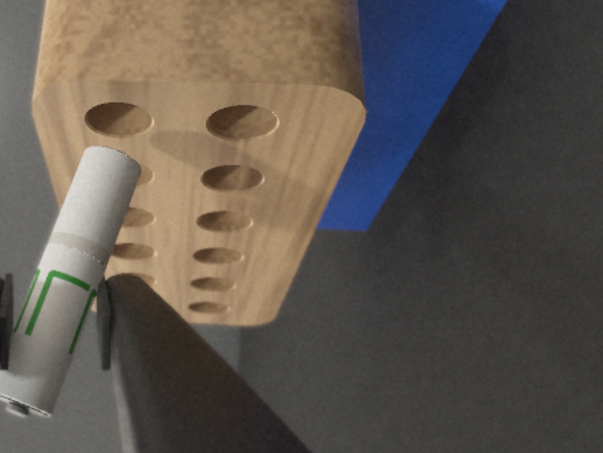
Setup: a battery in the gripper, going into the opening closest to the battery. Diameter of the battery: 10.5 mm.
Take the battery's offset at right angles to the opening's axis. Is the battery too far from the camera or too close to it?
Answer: Too close to the camera, by 1.2 mm.
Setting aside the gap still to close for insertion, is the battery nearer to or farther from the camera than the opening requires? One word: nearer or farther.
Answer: nearer
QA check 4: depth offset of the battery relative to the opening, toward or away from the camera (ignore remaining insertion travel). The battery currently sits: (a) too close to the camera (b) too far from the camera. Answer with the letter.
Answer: a
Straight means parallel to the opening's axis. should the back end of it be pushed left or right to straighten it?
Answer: right
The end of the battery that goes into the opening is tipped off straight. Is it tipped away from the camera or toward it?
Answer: toward
